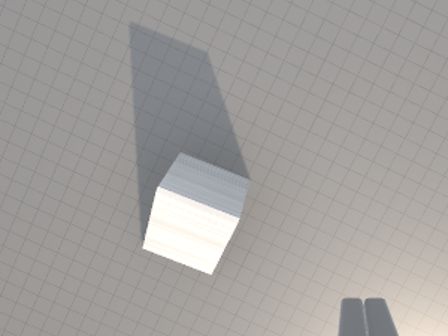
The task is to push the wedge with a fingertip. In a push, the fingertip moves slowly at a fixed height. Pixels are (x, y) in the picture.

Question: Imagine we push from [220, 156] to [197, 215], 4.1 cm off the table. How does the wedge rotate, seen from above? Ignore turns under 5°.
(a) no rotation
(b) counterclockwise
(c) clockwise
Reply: a
